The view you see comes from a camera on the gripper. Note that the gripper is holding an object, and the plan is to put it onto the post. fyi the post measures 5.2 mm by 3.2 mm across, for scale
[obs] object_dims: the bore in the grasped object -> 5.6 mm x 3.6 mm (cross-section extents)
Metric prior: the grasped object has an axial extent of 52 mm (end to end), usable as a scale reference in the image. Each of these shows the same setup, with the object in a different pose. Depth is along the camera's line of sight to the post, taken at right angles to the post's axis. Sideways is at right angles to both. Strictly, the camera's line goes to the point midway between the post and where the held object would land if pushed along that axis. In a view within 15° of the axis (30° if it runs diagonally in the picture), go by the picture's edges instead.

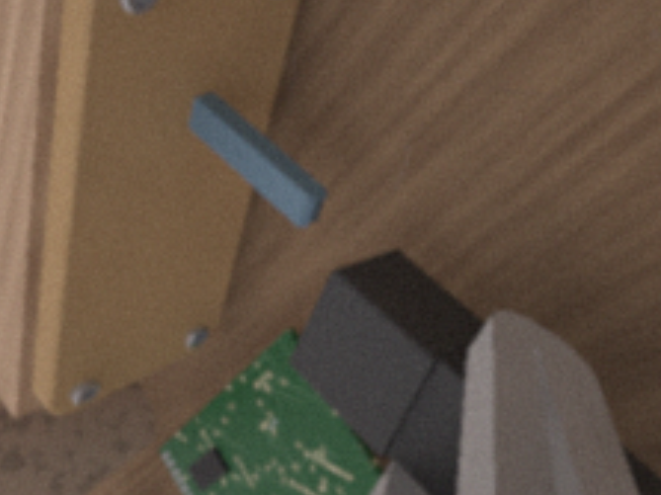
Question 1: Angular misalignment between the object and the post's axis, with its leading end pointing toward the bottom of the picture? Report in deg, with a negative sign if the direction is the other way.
0.3
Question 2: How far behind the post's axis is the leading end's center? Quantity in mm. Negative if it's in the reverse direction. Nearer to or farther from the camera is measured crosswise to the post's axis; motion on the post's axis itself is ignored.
4.3
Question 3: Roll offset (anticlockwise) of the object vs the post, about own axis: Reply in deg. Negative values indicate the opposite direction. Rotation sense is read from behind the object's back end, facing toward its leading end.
-10.7
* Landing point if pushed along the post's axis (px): (294, 258)
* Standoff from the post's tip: 9.4 mm

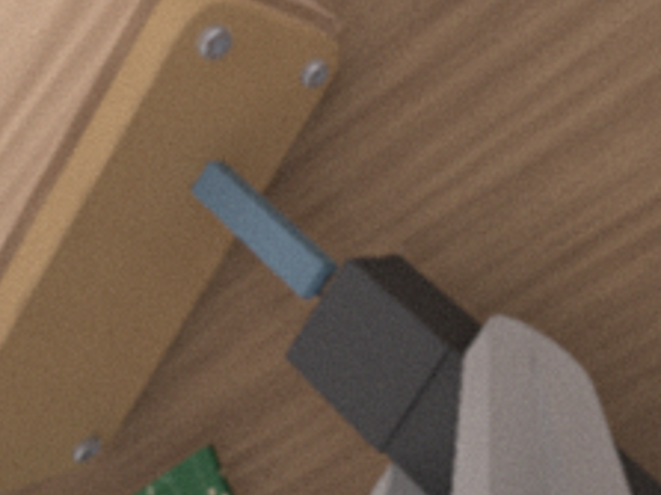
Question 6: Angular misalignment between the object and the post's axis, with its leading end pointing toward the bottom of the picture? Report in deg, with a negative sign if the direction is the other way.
0.0
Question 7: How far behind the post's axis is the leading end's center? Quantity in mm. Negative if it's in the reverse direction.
0.0
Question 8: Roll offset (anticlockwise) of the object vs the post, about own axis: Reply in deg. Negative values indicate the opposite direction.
0.0
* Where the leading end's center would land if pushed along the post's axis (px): (323, 284)
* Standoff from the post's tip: 3.8 mm

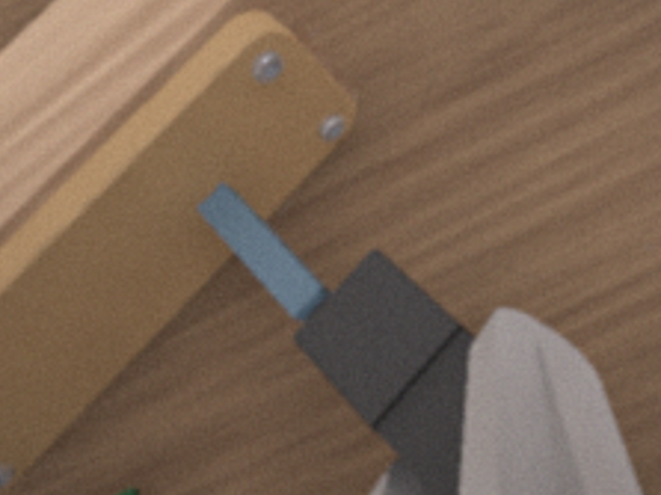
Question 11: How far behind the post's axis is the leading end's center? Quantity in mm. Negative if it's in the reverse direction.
0.0
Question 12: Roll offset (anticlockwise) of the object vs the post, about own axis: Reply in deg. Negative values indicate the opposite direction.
-3.1
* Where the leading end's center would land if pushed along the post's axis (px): (337, 289)
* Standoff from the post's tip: 3.8 mm

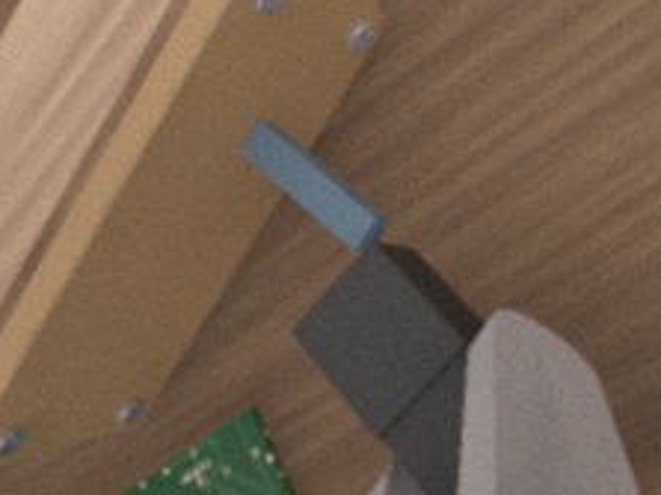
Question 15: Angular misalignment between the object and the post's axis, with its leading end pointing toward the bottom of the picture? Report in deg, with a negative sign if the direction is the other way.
-5.8
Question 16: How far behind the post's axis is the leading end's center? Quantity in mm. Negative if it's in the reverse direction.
-0.6
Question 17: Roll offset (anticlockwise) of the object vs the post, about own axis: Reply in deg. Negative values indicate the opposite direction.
-7.6
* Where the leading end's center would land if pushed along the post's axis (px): (340, 274)
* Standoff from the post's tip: 2.7 mm
